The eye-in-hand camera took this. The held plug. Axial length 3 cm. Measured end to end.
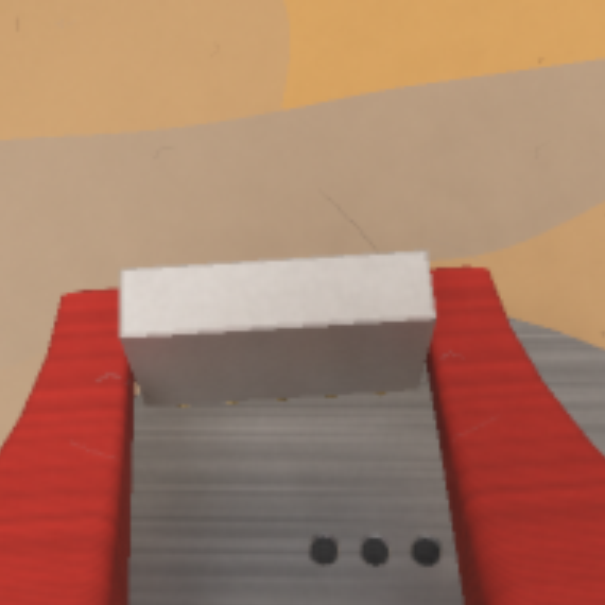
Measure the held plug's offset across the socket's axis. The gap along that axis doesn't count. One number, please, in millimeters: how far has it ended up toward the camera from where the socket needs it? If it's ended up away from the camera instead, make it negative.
-12 mm

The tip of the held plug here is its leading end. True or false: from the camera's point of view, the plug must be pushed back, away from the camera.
False

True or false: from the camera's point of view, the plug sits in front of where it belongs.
False

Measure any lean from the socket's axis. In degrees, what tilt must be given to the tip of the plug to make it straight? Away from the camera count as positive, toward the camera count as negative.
-16°

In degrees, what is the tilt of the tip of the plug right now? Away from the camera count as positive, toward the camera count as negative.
+16°

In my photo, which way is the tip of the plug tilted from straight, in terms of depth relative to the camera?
Away from the camera

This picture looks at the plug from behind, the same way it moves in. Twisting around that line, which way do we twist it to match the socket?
Clockwise.

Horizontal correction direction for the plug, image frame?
right

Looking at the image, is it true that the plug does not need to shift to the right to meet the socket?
No
